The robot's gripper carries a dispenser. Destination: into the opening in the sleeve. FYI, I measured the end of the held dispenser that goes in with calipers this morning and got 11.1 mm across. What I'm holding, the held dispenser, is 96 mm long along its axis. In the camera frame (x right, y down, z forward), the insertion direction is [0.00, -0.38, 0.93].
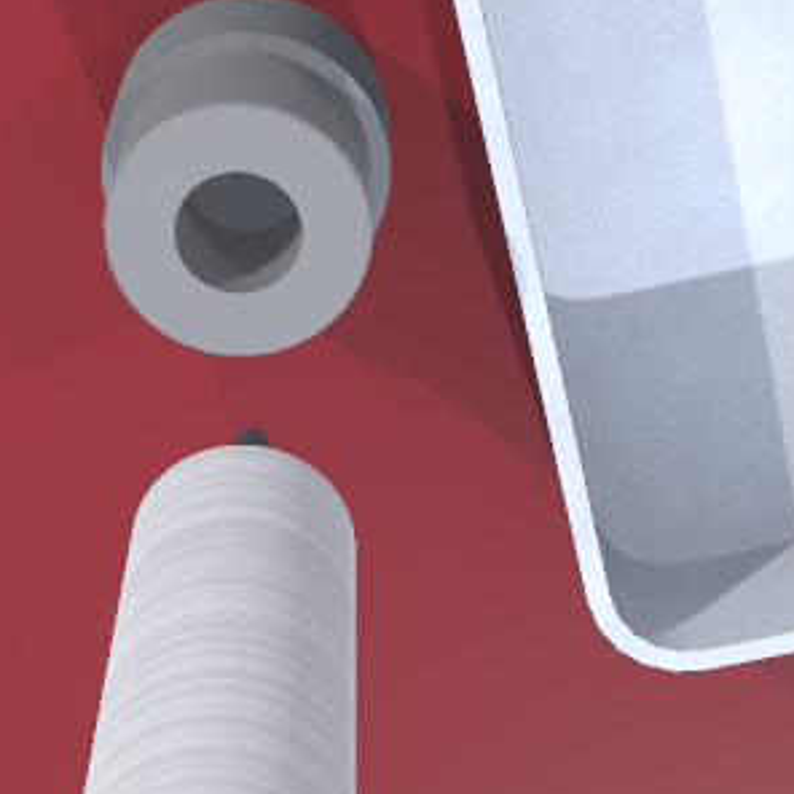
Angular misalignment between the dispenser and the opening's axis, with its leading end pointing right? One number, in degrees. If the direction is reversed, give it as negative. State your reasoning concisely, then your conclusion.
Leading end at (253, 440)
50 mm back along its center line: (223, 770)
If it were straight, that would be at (223, 770)
The difference has a component of 0.3 px right
At about 15.86 px/mm, that's 0.3 / 15.86 = 0.0 mm
Its back end leans asin(0.0 / 50) = 0° that way
Answer: 0

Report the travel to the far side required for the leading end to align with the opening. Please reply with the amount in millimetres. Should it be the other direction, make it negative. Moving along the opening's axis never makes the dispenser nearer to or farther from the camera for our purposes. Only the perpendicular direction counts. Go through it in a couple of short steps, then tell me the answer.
Leading end at (253, 440), opening at (238, 233)
Gap along the axis ≈ 44.9 mm
Pushed straight in, it lands at (270, 250)
Its miss has a component of 13.7 px to the far side
Scale that way ≈ 9.51 px/mm
Offset = 13.7 / 9.51 = 1.4 mm
Answer: -1.4

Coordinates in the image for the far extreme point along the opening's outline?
(231, 292)

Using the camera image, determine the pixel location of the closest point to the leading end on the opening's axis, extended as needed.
(214, 419)
